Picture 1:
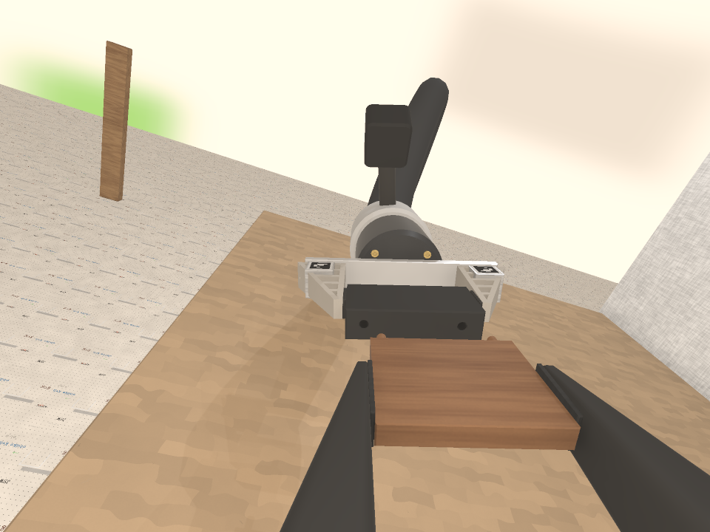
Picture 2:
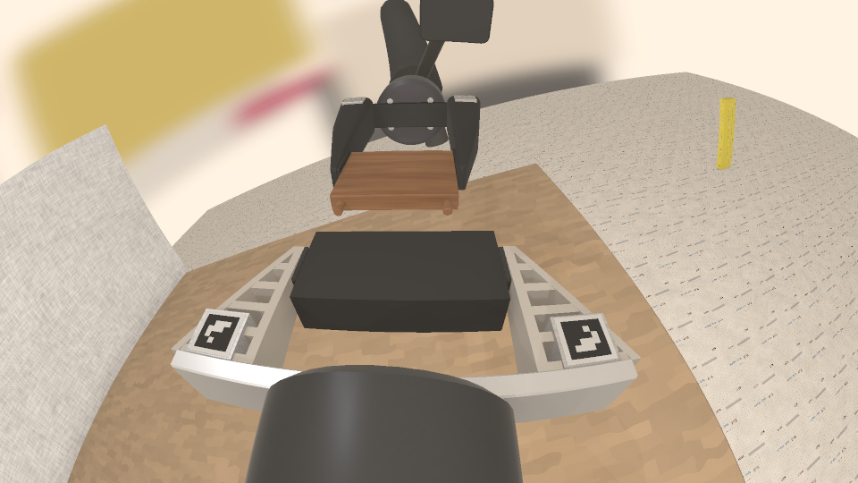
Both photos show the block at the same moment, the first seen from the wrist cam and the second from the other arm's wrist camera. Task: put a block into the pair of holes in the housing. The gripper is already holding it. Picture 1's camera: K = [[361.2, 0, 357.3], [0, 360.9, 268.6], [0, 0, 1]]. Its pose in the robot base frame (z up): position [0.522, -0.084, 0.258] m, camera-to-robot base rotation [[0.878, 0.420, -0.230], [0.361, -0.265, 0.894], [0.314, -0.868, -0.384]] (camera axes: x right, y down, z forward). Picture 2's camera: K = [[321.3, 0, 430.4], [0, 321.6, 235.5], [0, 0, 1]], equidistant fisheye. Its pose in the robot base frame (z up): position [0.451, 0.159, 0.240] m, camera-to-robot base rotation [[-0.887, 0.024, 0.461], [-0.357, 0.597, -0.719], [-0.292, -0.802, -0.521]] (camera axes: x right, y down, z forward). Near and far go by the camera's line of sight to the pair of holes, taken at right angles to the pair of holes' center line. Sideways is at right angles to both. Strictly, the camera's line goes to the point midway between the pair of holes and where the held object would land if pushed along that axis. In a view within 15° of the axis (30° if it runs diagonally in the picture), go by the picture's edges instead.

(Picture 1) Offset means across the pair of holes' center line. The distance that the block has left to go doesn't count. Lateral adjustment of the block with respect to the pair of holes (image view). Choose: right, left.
Left
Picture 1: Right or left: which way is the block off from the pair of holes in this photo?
It's off to the right.
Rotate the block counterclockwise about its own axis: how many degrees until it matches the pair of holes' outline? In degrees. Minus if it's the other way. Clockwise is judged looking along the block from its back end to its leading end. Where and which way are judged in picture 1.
0
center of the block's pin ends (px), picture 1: (436, 338)
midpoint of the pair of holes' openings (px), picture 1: (413, 325)
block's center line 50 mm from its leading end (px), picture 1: (469, 419)
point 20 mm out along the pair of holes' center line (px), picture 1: (419, 346)
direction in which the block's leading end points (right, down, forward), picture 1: [0.00, -0.32, 0.95]
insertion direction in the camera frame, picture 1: [0.00, -0.32, 0.95]
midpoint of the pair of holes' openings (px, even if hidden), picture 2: (406, 246)
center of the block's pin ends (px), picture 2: (391, 212)
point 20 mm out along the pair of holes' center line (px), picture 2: (408, 216)
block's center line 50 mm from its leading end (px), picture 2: (400, 162)
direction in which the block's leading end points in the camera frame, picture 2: [0.00, 0.62, -0.78]
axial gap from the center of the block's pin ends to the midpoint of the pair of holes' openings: 18.2 mm
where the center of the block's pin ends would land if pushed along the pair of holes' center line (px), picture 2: (387, 239)
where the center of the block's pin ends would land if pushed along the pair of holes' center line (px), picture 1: (428, 319)
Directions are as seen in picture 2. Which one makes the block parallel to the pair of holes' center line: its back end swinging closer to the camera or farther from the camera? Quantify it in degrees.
0°
